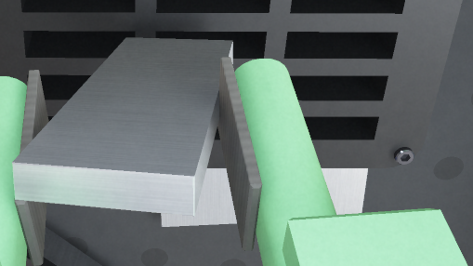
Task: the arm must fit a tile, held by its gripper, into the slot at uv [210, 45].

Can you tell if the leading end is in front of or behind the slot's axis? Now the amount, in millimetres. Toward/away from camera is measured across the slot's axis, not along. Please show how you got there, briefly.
Leading end at [178, 50], slot at [210, 45]
Gap along the axis ≈ 7.3 mm
Pushed straight in, it lands at [177, 37]
Its miss has a component of 14.0 px toward the viewer
Scale that way ≈ 3.17 px/mm
Offset = 14.0 / 3.17 = 4.4 mm
Answer: 4.4 mm in front

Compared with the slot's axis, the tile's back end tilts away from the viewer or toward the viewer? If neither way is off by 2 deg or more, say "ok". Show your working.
Leading end at [178, 50]
50 mm back along its center line: [137, 123]
If it were straight, that would be at [197, 180]
The difference has a component of 57.3 px toward the viewer
At about 4.18 px/mm, that's 57.3 / 4.18 = 13.7 mm
Its back end leans asin(13.7 / 50) = 16° that way, so its leading end points away from the viewer
Answer: toward

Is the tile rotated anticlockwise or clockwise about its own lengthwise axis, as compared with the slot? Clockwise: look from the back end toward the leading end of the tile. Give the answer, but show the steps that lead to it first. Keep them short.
Across its leading end, its midline runs from [126, 48] to [232, 52]
Matched to the slot, that would run from [126, 45] to [232, 55]
So it's rolled about 4° anticlockwise
Answer: anticlockwise

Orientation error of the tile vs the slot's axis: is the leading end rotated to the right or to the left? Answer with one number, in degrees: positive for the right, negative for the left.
10
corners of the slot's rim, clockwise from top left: [155, 31], [266, 31], [263, 58], [155, 58]
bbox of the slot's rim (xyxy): [155, 31, 266, 58]
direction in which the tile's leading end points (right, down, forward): [0.22, -0.22, 0.95]
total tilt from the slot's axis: 19 deg
